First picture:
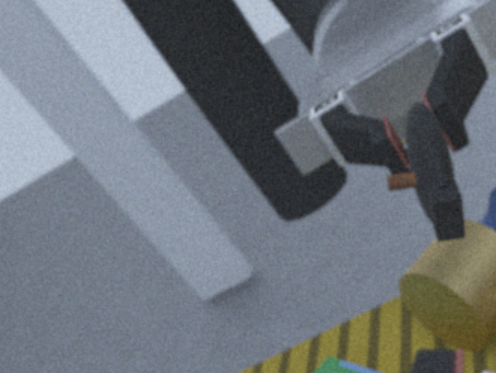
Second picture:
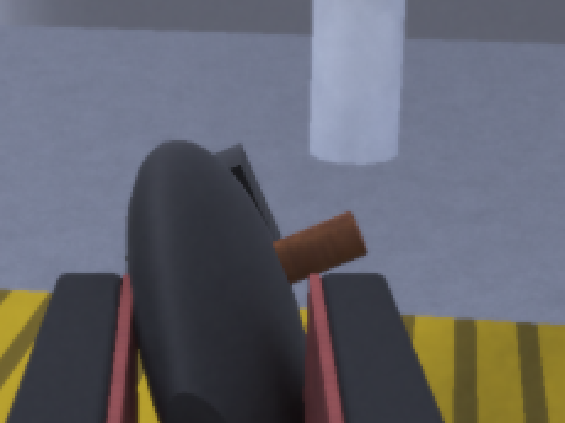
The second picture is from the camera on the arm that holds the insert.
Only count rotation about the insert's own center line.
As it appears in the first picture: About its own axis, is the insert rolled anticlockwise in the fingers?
No
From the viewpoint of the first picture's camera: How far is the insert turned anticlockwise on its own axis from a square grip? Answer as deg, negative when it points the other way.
-24
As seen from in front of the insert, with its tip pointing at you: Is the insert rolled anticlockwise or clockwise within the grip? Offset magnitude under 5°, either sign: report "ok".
Clockwise
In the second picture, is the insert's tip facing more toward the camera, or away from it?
Away
